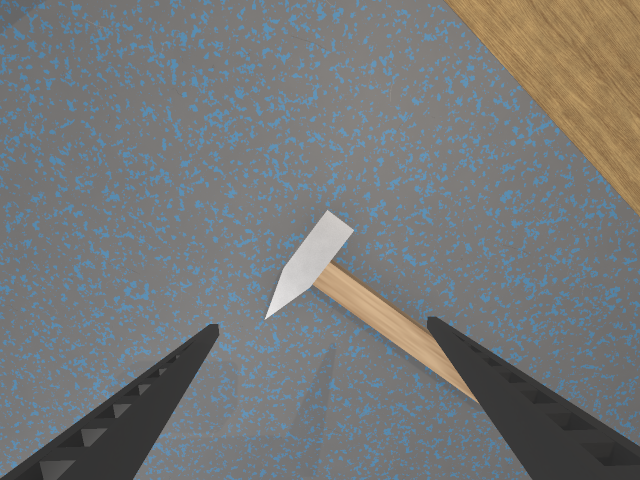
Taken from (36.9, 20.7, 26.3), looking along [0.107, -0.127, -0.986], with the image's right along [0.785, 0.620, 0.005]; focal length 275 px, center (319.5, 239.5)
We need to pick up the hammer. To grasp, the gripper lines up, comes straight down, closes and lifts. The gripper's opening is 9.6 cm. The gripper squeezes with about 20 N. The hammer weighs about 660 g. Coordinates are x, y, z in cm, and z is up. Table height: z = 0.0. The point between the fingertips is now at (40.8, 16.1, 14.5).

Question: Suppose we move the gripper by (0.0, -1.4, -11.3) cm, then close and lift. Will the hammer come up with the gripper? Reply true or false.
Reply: false

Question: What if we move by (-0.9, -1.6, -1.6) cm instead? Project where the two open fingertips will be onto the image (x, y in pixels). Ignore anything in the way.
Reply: (198, 326) and (381, 320)

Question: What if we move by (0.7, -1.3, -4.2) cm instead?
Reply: (240, 318) and (395, 312)
